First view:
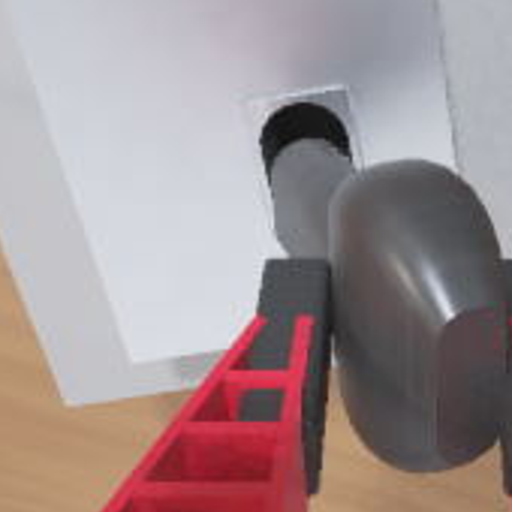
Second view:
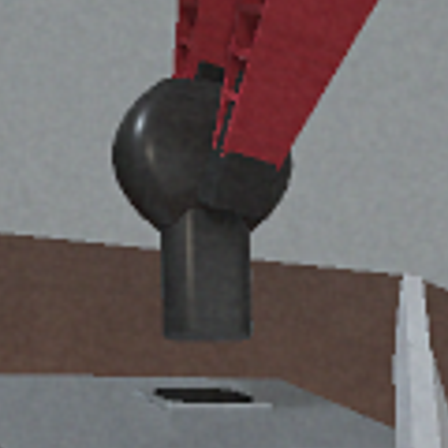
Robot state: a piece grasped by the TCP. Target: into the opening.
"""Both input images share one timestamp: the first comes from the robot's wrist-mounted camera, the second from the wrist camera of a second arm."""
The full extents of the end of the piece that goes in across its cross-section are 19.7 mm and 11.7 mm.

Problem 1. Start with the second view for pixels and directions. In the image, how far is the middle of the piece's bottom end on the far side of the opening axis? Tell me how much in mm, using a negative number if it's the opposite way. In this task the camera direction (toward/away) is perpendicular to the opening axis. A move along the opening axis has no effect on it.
-0.3

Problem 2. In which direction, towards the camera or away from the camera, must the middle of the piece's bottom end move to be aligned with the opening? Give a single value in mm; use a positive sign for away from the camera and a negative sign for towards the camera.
0.3

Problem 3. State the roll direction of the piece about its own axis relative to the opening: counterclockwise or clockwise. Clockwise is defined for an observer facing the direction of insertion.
clockwise

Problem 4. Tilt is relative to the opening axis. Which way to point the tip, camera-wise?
Away from the camera.

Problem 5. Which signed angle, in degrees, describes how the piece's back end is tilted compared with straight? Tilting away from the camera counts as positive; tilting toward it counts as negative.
+18°

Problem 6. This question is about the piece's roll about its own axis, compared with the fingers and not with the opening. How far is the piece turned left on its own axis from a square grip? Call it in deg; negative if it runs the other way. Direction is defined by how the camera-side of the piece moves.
0

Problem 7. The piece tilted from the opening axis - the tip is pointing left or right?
right
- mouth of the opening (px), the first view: (309, 166)
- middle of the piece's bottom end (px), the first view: (307, 196)
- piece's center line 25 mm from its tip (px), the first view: (368, 267)
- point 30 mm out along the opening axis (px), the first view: (305, 256)
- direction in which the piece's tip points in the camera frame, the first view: [-0.41, -0.46, 0.79]
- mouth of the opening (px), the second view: (203, 395)
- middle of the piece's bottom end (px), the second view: (208, 337)
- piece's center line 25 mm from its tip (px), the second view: (205, 222)
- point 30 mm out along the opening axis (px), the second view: (221, 255)
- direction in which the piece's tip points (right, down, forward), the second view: [0.03, 0.97, -0.25]
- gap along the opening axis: 12.5 mm
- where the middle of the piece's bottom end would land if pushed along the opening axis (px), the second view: (200, 395)
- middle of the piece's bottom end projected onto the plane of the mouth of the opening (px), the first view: (308, 163)
